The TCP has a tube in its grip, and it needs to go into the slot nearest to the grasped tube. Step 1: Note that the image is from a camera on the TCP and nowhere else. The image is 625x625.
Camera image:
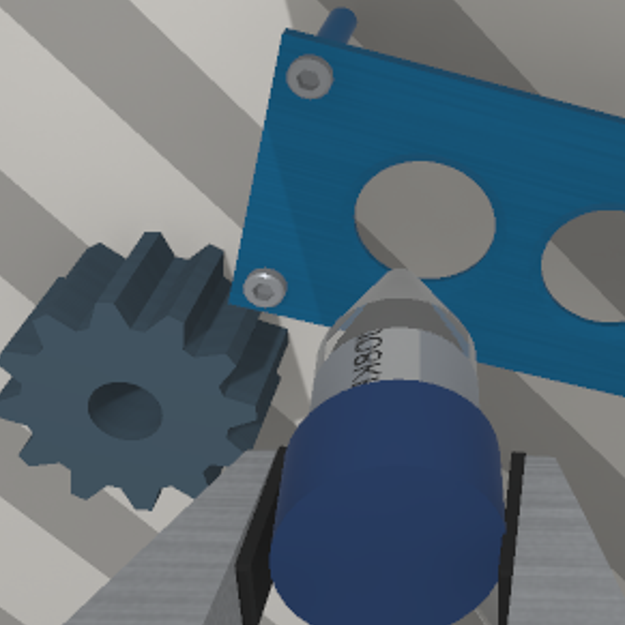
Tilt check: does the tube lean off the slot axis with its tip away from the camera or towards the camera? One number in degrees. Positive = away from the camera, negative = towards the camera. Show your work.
If it were straight, the tube would be seen about 36° from end-on
It's seen about 34° from end-on
Its tail end leans 36 - 34 = 2° towards the camera, so its tip points away from the camera
So: 2
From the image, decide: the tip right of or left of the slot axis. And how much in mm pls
Left, 1.1 mm
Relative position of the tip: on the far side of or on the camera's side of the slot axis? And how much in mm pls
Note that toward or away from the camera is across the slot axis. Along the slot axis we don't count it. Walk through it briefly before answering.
Tip at (399, 283), slot at (423, 226)
Gap along the axis ≈ 22.0 mm
Pushed straight in, it lands at (422, 203)
Its miss has a component of 22.5 px towards the camera
Scale that way ≈ 5.29 px/mm
Offset = 22.5 / 5.29 = 4.3 mm
So: Camera's side, 4.3 mm
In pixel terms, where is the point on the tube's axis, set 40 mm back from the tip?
(392, 487)
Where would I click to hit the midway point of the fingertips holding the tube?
(404, 476)
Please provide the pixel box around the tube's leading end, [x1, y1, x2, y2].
[381, 268, 417, 298]
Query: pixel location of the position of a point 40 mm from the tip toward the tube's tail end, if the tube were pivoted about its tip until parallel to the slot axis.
(338, 492)
